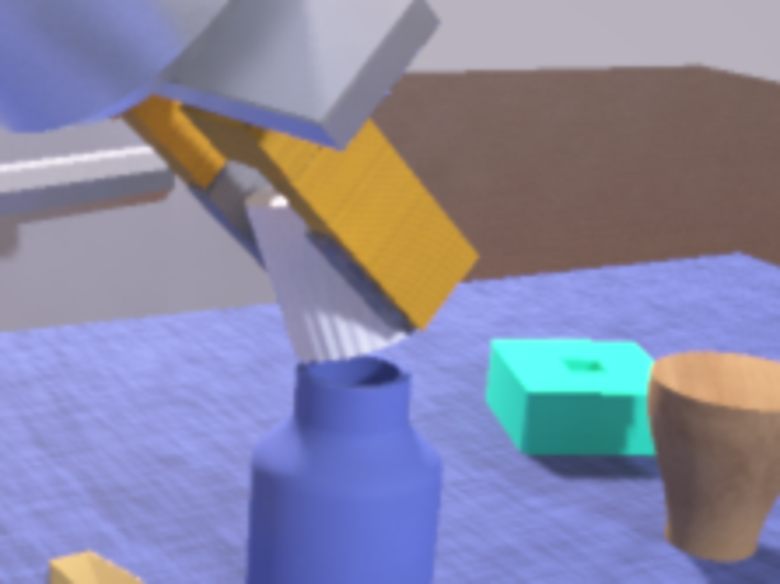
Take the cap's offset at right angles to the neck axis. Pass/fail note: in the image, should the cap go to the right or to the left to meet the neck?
To the left
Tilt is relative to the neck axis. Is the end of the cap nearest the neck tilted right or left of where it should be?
right
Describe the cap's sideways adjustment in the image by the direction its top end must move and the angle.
Right, 20°
